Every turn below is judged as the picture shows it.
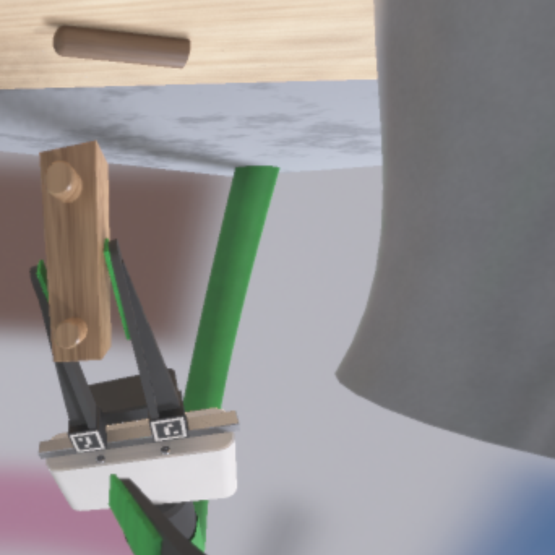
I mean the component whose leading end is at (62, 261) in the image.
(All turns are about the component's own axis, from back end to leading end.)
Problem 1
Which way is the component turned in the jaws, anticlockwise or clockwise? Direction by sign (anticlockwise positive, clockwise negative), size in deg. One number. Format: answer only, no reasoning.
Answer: -11
